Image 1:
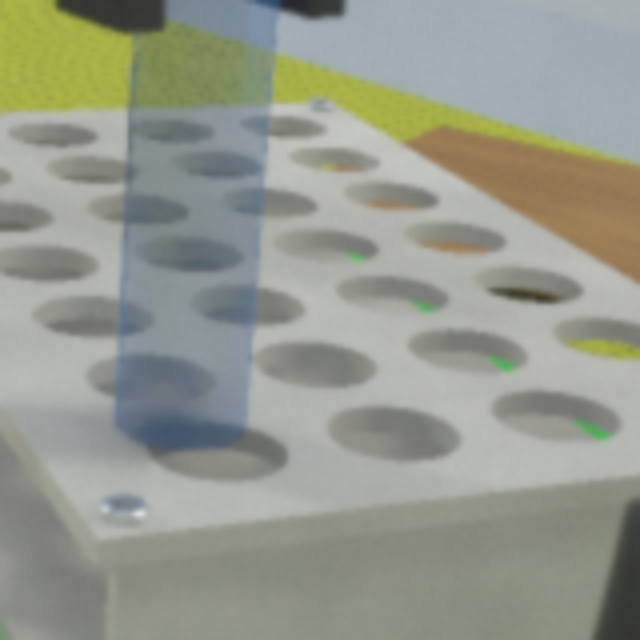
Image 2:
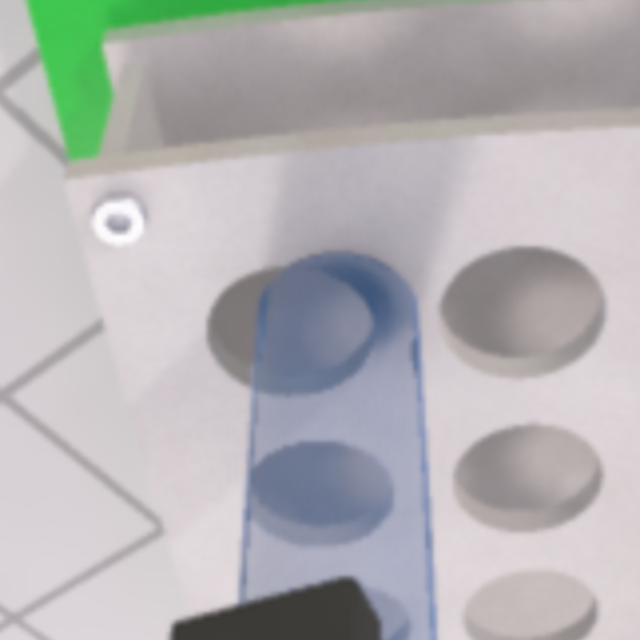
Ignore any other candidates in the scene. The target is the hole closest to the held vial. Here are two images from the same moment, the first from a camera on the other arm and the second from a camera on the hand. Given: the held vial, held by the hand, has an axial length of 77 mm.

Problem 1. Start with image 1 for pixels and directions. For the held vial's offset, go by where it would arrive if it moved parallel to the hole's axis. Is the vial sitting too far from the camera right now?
Yes

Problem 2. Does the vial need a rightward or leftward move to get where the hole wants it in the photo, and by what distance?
Rightward, 6 mm

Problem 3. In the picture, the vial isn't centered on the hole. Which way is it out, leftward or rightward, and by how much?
Leftward, 6 mm

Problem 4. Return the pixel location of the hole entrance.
(218, 451)

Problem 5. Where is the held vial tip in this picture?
(180, 427)

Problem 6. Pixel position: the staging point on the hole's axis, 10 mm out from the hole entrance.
(222, 387)

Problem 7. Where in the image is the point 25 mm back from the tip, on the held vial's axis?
(190, 265)

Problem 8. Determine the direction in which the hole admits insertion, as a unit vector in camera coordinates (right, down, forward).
[-0.07, 0.92, 0.38]

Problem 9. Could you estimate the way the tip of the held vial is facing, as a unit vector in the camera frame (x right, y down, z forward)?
[-0.07, 0.92, 0.38]

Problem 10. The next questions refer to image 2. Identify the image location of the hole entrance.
(290, 333)

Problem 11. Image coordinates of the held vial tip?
(338, 312)

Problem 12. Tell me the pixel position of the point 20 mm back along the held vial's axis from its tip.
(337, 423)

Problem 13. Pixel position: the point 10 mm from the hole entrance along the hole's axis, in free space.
(287, 386)

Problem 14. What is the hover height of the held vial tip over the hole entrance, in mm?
1

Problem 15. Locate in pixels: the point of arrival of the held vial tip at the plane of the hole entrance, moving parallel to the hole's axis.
(338, 305)

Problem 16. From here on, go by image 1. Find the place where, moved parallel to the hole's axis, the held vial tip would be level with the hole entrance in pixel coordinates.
(179, 436)

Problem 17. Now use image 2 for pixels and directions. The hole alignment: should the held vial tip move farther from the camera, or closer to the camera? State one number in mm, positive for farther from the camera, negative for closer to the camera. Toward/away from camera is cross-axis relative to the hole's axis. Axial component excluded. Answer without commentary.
4

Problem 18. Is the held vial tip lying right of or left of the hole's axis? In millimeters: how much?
6 mm right

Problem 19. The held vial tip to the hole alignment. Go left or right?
left
